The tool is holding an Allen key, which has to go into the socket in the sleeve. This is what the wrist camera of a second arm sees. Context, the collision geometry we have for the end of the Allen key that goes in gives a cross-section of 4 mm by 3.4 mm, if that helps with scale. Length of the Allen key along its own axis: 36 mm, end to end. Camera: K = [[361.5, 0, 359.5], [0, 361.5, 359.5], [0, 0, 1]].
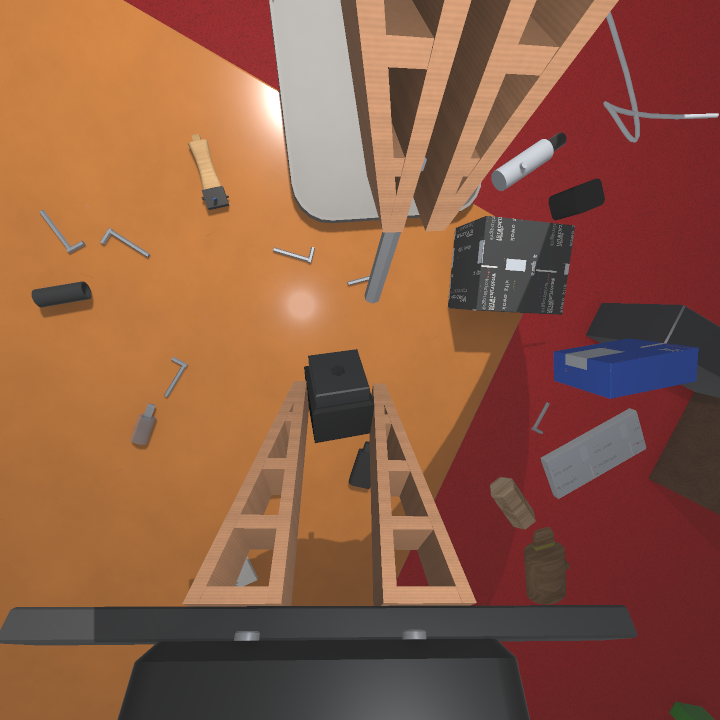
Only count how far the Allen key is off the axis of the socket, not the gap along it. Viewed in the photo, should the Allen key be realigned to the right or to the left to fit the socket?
Left
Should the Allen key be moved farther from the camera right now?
No
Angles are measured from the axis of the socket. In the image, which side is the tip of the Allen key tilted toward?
Left
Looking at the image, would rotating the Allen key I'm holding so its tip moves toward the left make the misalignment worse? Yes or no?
Yes
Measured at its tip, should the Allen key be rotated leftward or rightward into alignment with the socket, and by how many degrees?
Rightward, 9°
